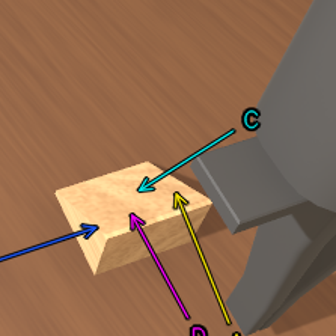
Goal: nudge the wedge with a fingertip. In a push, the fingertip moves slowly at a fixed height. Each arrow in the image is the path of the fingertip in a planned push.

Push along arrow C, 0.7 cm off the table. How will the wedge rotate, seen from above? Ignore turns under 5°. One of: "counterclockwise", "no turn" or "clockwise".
counterclockwise
